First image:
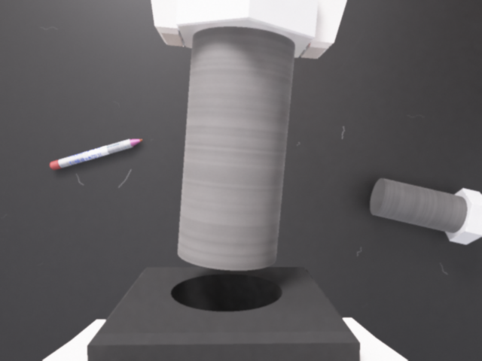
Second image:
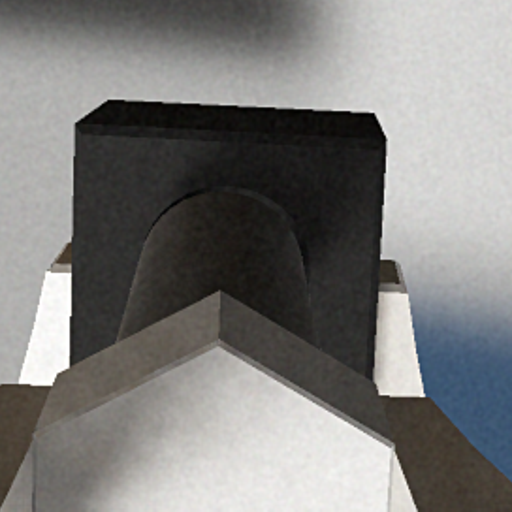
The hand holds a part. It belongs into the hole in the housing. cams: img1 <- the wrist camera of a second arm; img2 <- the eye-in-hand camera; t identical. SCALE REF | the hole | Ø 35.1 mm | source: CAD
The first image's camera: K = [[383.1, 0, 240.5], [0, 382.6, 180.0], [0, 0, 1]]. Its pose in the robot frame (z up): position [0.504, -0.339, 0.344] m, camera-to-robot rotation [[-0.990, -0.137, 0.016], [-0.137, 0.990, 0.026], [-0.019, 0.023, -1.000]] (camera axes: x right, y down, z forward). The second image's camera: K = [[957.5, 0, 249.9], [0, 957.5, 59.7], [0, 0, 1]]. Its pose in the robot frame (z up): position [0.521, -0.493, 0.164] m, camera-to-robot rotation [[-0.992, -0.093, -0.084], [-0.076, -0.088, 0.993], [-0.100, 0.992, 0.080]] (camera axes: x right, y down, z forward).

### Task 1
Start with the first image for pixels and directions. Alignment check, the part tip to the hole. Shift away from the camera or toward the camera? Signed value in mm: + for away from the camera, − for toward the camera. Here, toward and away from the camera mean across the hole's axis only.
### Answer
-3
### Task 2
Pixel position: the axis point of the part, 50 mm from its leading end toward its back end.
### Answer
[239, 99]
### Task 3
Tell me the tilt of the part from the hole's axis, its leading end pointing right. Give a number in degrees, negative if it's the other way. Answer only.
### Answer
-4.1
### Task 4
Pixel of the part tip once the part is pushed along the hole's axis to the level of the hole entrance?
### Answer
[226, 286]
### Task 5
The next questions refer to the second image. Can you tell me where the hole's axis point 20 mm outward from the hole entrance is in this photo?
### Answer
[216, 303]
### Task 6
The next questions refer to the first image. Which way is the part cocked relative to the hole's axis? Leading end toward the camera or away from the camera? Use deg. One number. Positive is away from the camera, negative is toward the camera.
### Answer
1.9
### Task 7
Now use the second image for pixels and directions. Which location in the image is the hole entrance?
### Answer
[224, 269]
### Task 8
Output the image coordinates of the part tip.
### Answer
[221, 271]
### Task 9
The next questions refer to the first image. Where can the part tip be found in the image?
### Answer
[227, 254]
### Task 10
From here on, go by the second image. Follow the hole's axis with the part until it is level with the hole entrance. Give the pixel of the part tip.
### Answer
[225, 254]
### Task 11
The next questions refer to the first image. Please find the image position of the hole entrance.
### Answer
[226, 290]
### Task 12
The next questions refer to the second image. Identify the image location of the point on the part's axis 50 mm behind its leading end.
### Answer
[216, 395]
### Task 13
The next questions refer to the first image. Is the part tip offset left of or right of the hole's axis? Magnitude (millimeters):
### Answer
0 mm
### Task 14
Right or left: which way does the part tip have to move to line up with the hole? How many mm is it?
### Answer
0 mm
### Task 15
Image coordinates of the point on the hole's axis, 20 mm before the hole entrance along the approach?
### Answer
[227, 227]
